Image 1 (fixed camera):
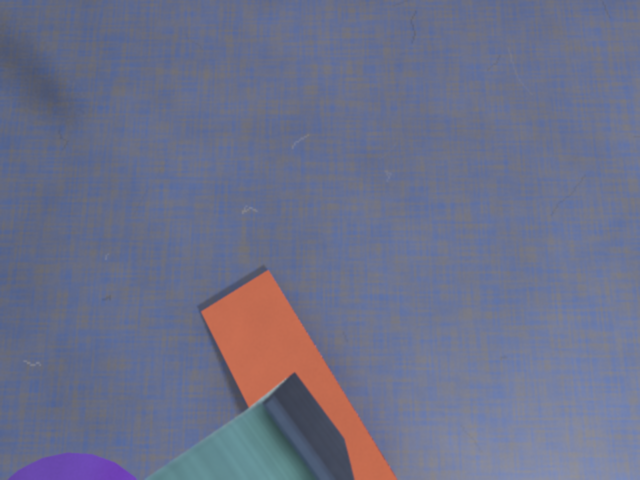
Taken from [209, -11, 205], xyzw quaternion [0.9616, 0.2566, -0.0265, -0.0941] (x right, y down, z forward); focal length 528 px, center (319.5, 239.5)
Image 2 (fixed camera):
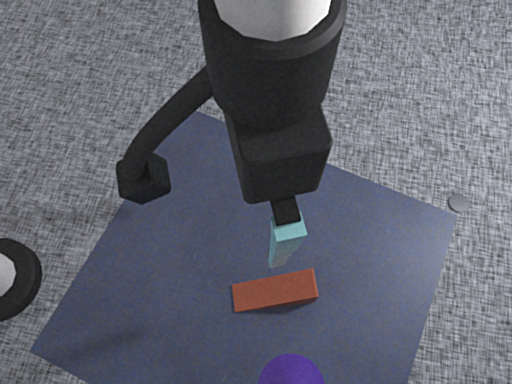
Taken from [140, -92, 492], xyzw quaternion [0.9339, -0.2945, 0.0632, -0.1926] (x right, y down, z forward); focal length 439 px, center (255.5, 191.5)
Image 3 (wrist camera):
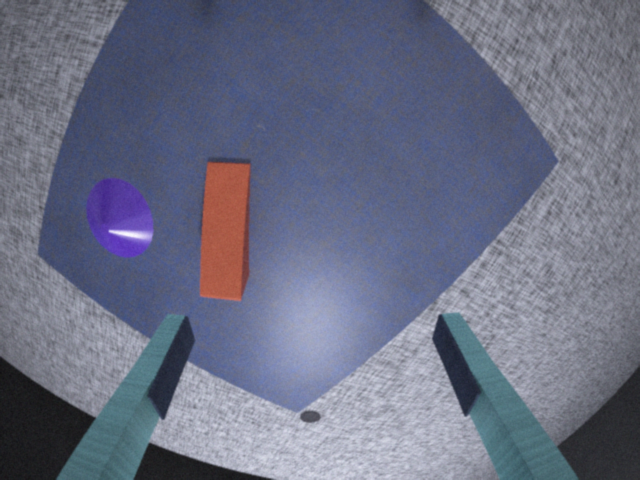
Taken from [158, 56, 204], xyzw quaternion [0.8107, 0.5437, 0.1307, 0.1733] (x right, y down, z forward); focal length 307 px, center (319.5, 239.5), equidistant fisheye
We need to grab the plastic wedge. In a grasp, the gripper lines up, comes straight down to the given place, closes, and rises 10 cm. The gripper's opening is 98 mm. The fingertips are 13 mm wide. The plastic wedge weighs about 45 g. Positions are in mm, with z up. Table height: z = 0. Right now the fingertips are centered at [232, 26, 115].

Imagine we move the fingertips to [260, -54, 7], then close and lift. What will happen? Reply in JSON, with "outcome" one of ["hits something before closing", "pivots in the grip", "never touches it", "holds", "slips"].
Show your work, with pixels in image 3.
Open fingertips: [177, 289] and [294, 291]
Their height above the table: 7 mm
Way in: clear.
Between the pads: nothing. They close 4 mm to the side of it.
Answer: {"outcome": "never touches it"}
